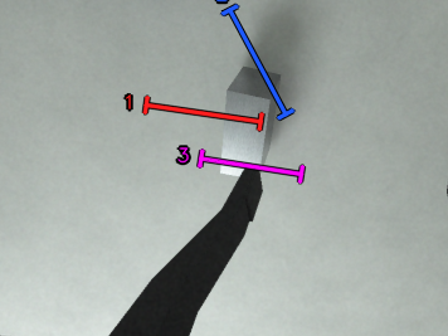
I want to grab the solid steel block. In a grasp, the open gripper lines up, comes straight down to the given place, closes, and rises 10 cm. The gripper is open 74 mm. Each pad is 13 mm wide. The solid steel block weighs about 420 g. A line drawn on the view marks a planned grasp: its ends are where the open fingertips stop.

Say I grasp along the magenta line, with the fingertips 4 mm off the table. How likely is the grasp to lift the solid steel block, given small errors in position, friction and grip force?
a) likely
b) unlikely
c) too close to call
b
